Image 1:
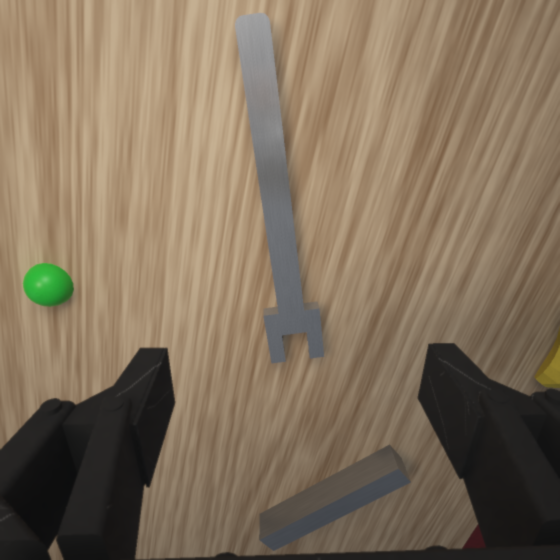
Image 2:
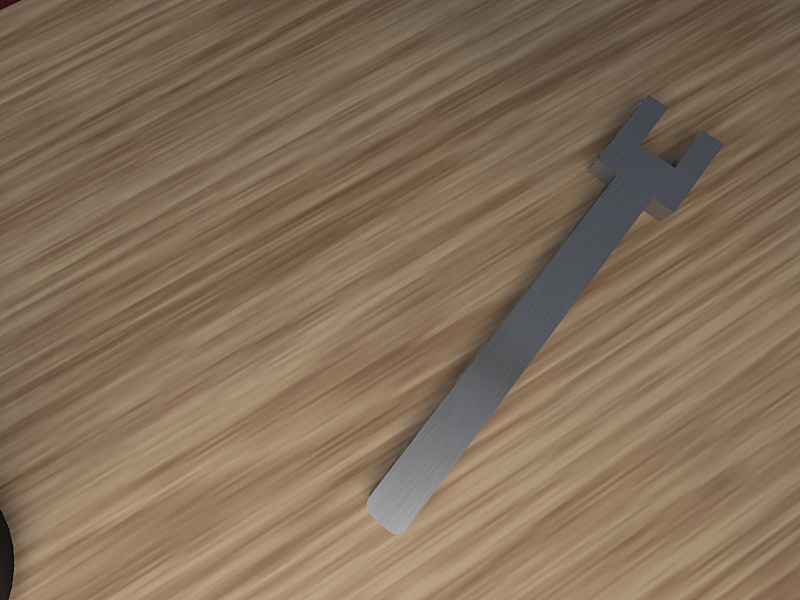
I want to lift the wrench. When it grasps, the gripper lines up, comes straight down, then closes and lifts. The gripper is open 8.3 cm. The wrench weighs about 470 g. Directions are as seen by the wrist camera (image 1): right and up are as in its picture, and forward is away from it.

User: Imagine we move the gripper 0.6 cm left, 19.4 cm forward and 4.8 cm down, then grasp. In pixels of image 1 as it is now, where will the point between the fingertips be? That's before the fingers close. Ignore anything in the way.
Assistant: [280, 373]

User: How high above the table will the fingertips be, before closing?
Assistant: 0.6 cm

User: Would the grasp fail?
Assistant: Yes

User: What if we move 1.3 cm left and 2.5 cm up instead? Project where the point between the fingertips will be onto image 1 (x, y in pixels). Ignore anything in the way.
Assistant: [259, 296]

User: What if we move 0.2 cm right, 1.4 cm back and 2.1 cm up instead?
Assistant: [306, 315]

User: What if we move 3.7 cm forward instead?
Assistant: [294, 352]

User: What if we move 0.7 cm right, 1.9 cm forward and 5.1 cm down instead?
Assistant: [315, 496]
